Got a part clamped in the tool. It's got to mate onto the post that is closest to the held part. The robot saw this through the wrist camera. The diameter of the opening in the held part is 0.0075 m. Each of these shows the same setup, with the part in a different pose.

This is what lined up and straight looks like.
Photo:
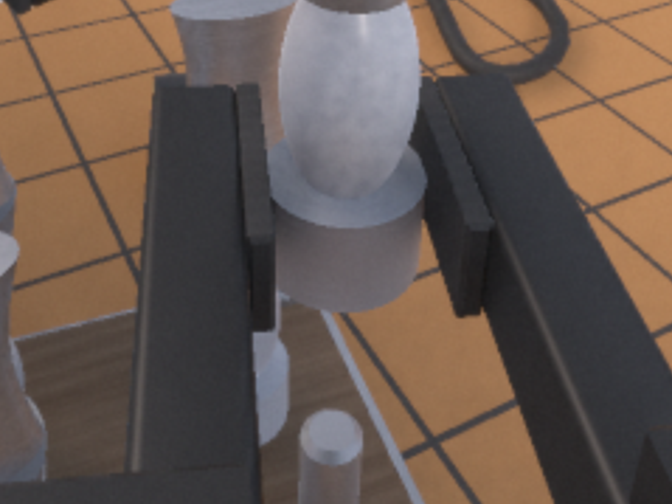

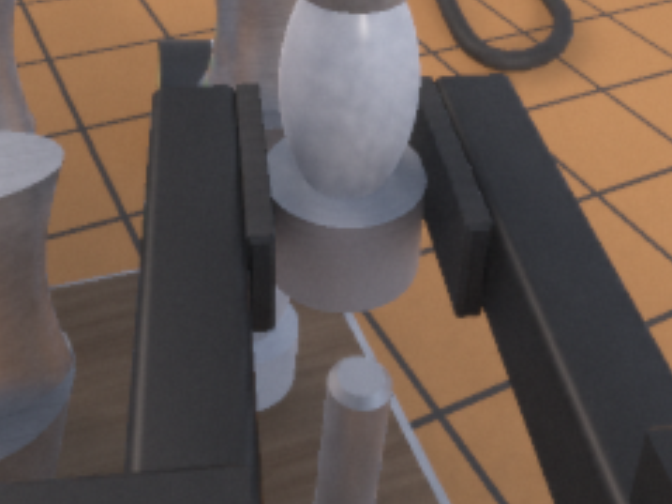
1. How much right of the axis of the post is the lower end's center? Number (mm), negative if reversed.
-4
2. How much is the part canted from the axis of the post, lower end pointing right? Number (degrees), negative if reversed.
+3
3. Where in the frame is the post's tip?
(361, 376)
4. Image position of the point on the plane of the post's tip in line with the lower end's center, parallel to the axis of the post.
(327, 375)
